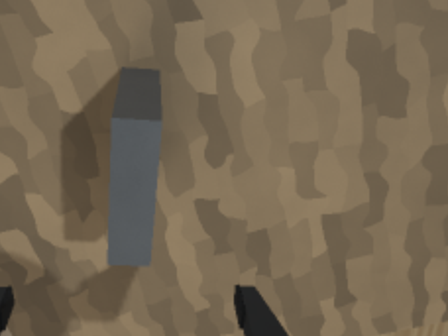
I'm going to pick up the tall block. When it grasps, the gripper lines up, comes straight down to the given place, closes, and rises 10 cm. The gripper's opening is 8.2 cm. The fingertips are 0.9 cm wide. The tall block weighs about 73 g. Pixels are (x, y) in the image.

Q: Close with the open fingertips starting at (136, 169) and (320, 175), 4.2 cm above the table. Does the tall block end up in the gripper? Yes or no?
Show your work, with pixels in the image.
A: Way in: a finger hits the tall block at (131, 189).
Answer: No
